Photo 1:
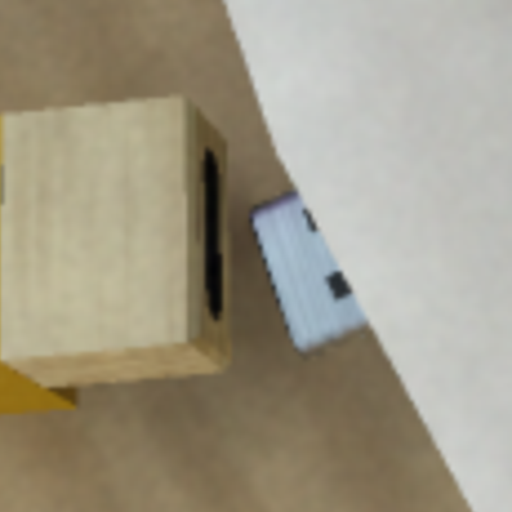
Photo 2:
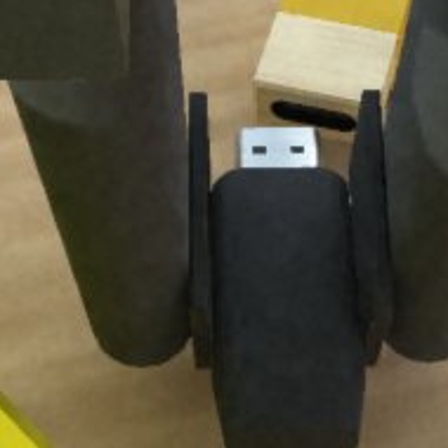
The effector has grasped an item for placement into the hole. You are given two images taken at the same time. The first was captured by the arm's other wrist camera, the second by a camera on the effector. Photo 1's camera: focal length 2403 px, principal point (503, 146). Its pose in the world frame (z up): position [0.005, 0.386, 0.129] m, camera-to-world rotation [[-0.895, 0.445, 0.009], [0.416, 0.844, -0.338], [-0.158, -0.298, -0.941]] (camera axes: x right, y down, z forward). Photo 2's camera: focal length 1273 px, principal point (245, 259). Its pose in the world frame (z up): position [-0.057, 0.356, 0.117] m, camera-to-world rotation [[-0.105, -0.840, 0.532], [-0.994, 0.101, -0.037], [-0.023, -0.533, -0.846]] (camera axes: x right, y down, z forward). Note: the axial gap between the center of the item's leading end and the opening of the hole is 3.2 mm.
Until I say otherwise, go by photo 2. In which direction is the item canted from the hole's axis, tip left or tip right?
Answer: left
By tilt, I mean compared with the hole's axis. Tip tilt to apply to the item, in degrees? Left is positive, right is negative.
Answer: -15°
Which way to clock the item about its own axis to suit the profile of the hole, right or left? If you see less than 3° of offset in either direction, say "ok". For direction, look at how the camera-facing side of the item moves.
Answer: ok
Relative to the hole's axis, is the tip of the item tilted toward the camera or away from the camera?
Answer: away
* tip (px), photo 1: (277, 283)
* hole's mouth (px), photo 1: (212, 234)
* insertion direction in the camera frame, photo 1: [-0.99, 0.10, 0.13]
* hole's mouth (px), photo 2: (313, 116)
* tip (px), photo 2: (277, 135)
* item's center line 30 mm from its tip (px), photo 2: (289, 389)
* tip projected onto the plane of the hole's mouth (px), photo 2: (285, 110)
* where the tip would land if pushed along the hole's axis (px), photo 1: (213, 290)
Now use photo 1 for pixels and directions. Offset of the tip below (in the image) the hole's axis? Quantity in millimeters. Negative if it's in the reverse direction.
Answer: 2.7
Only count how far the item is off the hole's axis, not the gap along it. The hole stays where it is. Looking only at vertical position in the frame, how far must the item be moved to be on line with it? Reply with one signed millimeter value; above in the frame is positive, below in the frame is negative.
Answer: +2.7 mm
